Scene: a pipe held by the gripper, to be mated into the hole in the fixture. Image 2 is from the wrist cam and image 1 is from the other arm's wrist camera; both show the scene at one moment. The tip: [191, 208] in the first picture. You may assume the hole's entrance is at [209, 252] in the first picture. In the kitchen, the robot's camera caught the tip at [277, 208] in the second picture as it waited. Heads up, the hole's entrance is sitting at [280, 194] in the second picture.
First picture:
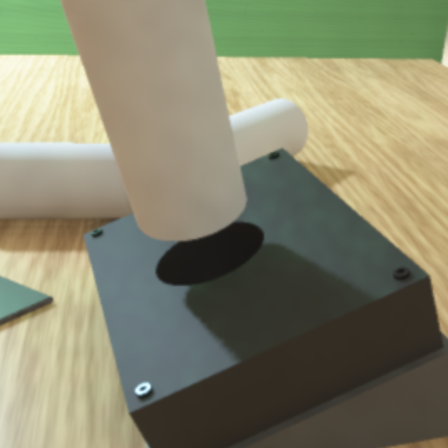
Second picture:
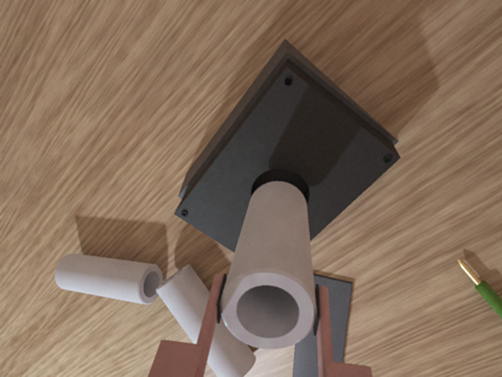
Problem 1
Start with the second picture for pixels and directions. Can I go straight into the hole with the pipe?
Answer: Not yet. Tilt the pipe's back end 10° further from the camera, pivoting on its tip. Then guide it straight in.
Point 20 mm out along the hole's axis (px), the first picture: [186, 197]
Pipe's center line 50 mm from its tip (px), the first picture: [145, 43]
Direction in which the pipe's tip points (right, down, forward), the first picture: [0.15, 0.68, 0.72]
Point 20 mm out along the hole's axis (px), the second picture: [278, 211]
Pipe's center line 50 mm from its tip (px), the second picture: [274, 247]
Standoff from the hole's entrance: 15.9 mm
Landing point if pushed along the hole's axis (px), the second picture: [279, 195]
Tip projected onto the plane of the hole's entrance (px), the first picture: [209, 251]
